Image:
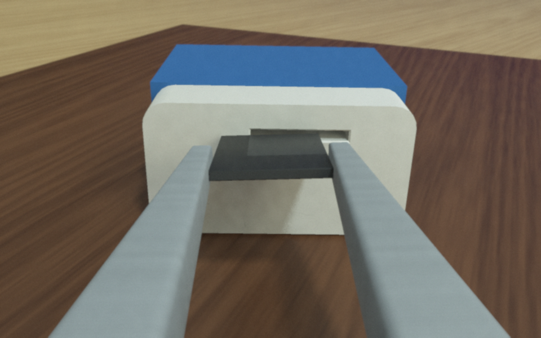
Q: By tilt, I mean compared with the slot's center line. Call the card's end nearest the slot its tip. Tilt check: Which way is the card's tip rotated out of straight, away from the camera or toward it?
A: The tip is rotated 9° away from the camera.
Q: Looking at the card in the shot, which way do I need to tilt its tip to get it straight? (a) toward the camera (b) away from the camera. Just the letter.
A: a
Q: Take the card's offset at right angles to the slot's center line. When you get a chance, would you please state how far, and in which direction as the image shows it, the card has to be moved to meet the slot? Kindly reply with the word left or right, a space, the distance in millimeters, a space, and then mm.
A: right 7 mm
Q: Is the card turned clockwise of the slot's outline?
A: No.
